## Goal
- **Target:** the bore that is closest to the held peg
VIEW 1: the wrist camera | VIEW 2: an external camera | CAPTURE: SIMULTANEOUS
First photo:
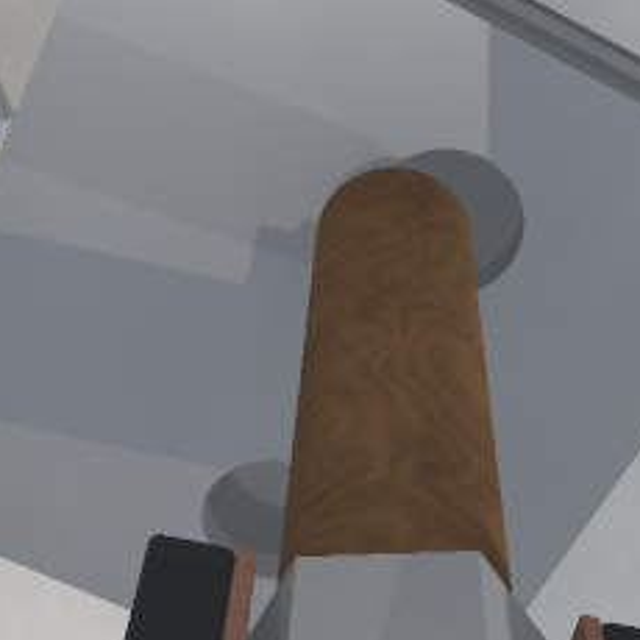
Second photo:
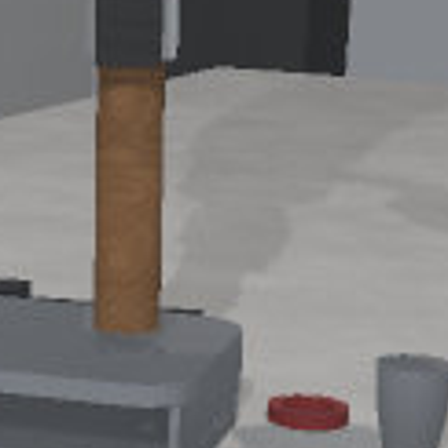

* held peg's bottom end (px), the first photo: (393, 239)
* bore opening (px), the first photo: (444, 225)
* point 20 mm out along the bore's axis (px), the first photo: (446, 283)
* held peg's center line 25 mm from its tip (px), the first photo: (393, 325)
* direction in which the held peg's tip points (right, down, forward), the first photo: [0.01, -0.51, 0.86]
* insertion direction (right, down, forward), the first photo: [0.03, -0.48, 0.88]
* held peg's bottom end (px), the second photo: (126, 326)
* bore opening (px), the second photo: (130, 349)
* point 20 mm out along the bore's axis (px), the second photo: (133, 288)
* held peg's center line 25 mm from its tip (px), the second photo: (128, 250)
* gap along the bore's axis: 6 mm
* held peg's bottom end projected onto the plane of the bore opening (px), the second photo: (125, 344)
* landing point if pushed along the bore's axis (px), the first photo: (394, 223)
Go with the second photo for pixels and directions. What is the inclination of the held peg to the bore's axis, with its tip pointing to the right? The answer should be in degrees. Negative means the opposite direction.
2
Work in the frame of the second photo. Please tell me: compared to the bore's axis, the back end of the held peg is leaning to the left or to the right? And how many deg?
2° left
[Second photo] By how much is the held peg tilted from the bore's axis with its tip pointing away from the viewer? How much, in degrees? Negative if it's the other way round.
1
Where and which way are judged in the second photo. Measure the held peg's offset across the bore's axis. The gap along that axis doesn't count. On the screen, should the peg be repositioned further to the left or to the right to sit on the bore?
It should be repositioned further to the right.
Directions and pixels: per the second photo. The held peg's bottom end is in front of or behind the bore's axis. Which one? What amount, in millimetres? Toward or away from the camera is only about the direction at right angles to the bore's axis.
7 mm behind
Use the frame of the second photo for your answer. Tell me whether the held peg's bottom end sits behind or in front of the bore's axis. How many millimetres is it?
7 mm behind
